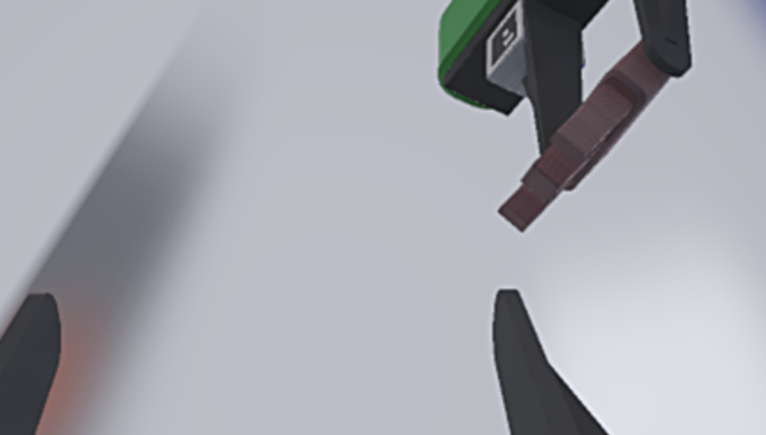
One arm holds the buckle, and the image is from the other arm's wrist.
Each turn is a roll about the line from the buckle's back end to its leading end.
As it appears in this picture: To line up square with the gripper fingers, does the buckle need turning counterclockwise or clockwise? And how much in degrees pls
Clockwise, 5°
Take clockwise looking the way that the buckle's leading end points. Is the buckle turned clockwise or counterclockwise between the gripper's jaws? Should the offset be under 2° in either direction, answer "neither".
Clockwise
